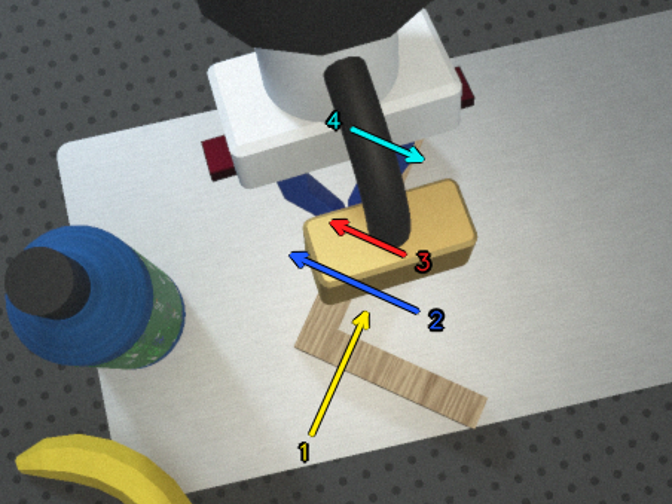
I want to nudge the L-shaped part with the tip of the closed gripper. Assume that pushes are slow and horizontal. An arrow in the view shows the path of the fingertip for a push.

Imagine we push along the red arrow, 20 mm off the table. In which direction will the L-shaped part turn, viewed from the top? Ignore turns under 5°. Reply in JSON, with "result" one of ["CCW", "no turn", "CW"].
{"result": "CCW"}
